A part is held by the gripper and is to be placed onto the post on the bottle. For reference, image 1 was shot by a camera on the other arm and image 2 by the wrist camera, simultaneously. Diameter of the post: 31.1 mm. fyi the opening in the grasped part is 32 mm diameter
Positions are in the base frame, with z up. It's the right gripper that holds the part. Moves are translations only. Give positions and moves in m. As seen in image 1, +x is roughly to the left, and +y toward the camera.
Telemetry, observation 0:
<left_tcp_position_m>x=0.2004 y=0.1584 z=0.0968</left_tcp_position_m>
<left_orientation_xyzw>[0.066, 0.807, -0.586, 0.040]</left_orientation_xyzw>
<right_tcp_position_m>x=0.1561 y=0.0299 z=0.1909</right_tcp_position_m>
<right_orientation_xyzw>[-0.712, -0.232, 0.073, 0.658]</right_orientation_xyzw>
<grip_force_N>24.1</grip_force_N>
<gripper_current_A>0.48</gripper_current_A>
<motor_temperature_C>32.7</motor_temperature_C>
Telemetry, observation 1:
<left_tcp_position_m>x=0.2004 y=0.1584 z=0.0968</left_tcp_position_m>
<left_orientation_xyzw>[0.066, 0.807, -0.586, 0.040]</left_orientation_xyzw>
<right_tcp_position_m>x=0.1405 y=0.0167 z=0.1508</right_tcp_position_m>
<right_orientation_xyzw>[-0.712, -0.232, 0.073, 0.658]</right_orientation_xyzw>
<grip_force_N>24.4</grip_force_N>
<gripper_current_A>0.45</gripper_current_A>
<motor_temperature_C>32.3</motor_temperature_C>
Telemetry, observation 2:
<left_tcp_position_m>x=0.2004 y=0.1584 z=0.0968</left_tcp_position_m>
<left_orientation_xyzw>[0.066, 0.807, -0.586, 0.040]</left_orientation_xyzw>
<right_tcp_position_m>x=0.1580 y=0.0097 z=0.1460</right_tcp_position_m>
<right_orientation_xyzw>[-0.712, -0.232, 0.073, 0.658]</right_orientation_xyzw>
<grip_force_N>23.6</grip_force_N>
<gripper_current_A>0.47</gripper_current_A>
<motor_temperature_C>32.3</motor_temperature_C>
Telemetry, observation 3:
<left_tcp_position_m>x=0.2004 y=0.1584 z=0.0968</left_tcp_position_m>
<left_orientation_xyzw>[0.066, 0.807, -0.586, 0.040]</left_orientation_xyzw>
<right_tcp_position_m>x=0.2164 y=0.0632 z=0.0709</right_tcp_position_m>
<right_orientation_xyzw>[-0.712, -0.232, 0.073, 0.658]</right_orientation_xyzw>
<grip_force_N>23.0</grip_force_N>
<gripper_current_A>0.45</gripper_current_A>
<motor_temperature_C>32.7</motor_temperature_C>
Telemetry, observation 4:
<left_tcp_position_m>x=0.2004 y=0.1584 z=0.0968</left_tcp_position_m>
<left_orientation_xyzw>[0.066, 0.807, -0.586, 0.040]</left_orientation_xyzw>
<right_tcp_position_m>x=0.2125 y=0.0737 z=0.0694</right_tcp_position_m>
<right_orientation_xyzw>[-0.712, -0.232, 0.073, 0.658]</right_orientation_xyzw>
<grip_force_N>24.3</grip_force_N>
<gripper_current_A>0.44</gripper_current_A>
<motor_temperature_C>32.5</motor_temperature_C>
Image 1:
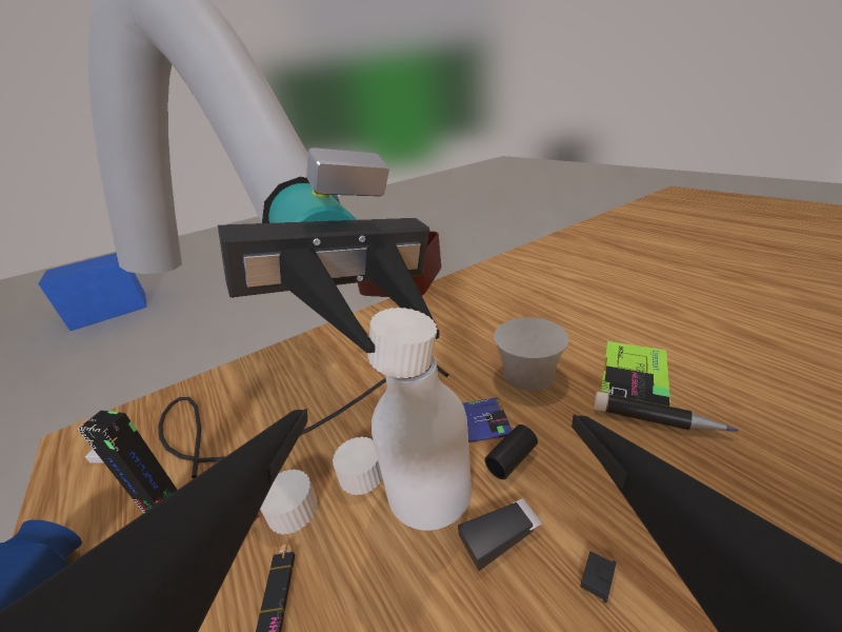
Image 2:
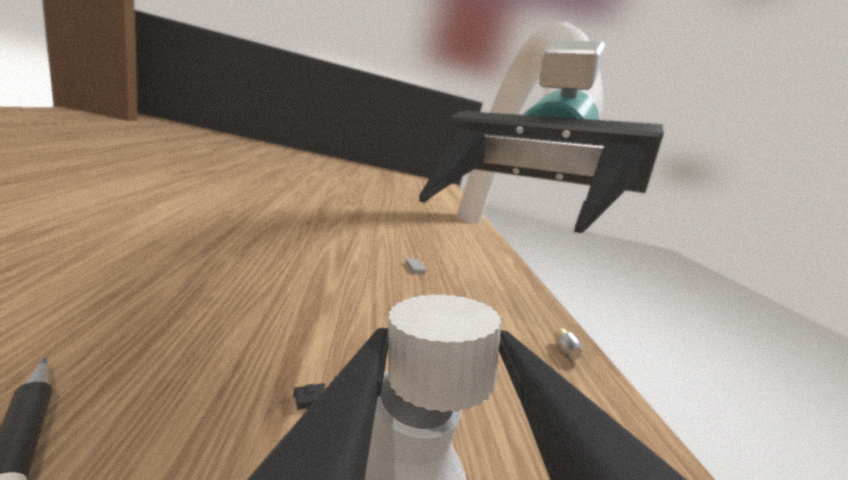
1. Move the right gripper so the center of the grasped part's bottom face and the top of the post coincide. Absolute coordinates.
x=0.2076 y=0.0694 z=0.0601
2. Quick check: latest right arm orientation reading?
[-0.712, -0.232, 0.073, 0.658]
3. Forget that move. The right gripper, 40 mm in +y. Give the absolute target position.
x=0.2125 y=0.1137 z=0.0694
